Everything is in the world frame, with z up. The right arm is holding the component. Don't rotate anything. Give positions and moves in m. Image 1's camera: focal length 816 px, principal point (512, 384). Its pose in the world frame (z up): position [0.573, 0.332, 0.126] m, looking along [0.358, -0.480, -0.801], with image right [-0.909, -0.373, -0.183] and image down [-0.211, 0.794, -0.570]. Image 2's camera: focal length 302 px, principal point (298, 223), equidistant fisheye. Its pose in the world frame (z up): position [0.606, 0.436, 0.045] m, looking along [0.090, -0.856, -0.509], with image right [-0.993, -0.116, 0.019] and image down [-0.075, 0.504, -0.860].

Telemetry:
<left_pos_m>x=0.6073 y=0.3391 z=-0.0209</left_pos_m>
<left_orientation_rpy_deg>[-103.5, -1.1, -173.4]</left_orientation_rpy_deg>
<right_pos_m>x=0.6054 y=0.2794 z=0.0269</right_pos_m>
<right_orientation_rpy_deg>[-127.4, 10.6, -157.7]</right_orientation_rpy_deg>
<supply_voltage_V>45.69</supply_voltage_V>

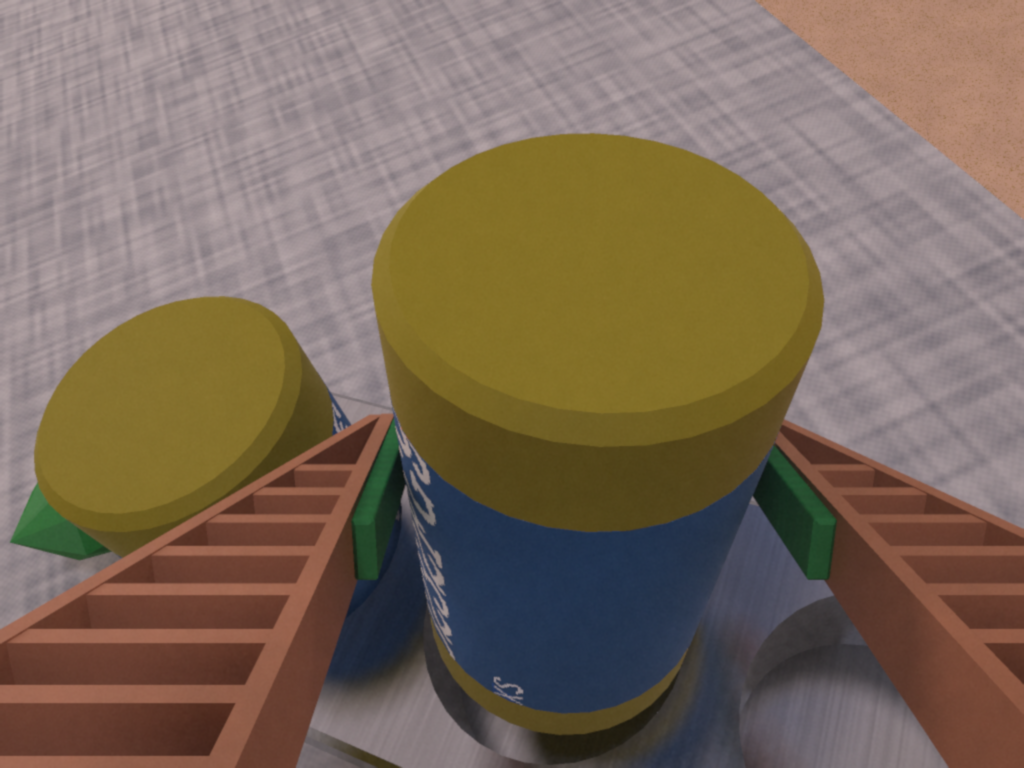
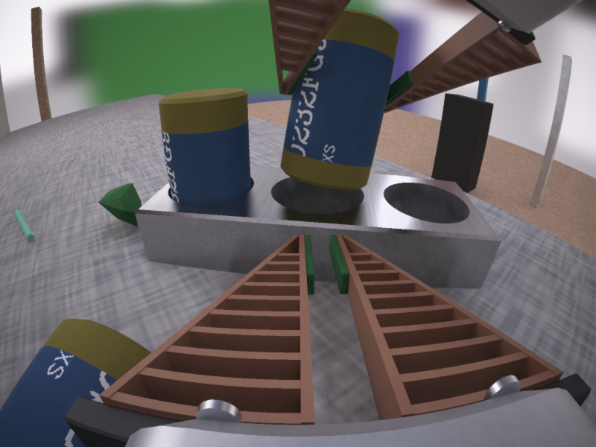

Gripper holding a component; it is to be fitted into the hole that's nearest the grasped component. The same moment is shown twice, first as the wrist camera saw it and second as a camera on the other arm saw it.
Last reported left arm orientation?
[-103.5, -1.1, -173.4]

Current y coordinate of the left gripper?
0.3391 m

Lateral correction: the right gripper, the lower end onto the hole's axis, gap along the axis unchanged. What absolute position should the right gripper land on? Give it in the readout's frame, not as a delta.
x=0.6079 y=0.2805 z=0.0269
